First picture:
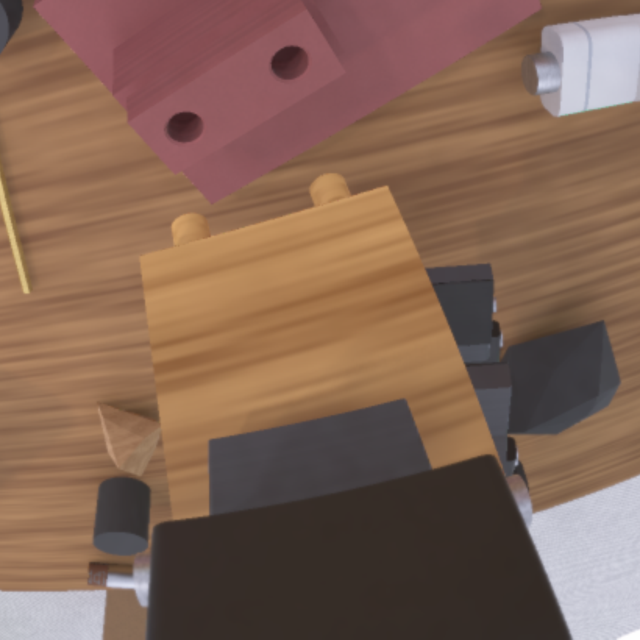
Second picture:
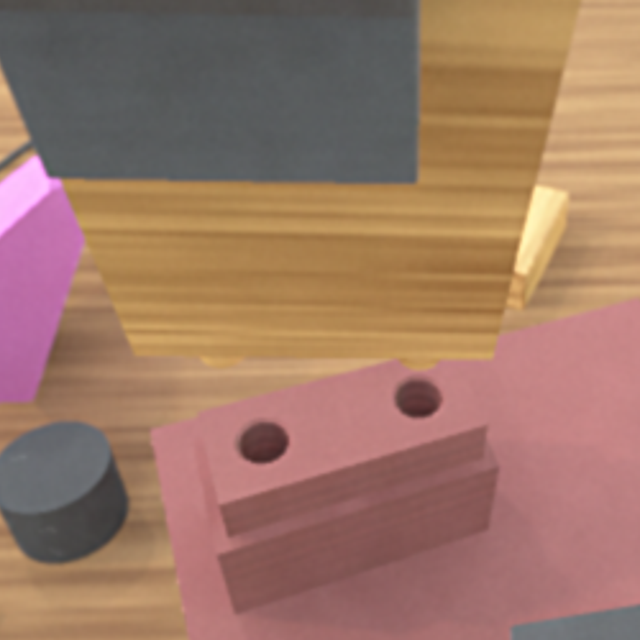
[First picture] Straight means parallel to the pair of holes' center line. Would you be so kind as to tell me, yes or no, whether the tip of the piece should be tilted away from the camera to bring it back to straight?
Yes

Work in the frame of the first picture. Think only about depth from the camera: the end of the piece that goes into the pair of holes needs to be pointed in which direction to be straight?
Away from the camera

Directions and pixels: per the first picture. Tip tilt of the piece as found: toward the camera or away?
As found, the tip is tilted 9° toward the camera.

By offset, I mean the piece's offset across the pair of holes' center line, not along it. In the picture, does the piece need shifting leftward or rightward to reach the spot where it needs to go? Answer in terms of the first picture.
It needs shifting rightward.

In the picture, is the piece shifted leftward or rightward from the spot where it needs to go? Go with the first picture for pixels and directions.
It's shifted leftward.

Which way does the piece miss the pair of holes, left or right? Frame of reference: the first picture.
left

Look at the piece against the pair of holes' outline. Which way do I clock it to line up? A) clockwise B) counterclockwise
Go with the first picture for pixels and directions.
B

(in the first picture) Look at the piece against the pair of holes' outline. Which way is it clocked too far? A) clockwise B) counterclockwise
A

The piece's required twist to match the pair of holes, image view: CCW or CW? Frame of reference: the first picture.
CCW

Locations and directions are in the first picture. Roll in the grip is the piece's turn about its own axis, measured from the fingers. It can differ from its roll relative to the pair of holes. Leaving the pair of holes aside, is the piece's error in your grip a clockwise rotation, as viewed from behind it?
No

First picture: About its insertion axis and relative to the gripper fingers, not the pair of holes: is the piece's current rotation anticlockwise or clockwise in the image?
anticlockwise

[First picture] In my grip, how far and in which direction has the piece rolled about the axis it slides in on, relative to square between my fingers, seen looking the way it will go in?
2° counterclockwise

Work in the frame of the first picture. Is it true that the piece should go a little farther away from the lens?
No

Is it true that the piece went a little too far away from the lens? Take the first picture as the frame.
Yes

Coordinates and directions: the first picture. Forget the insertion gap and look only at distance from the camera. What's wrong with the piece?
Too far from the camera.
